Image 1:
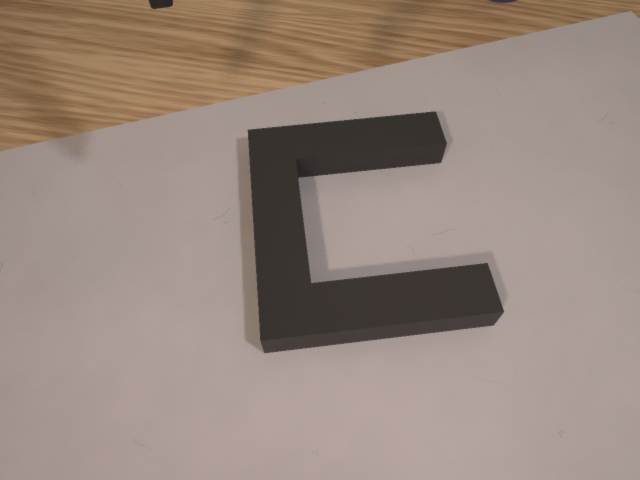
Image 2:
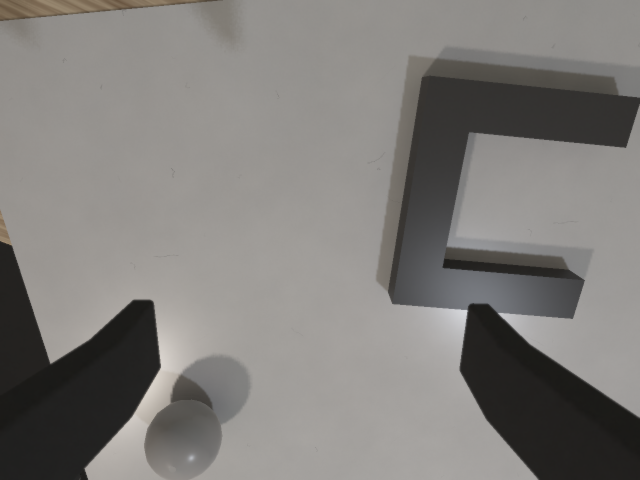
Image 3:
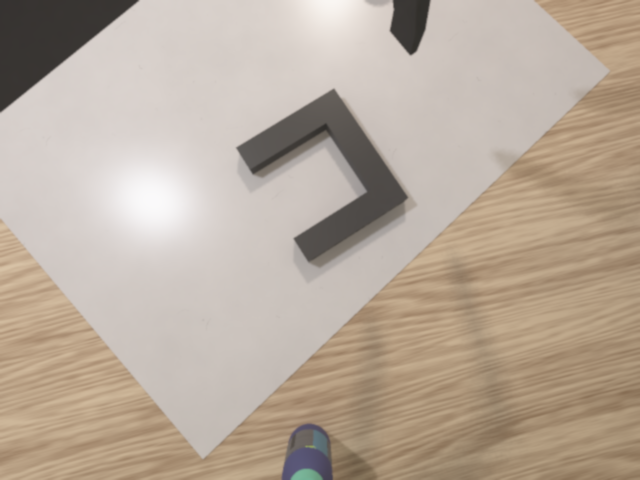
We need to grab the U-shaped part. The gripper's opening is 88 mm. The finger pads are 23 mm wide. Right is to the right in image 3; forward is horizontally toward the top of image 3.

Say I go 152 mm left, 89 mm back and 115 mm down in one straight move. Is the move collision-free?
Yes
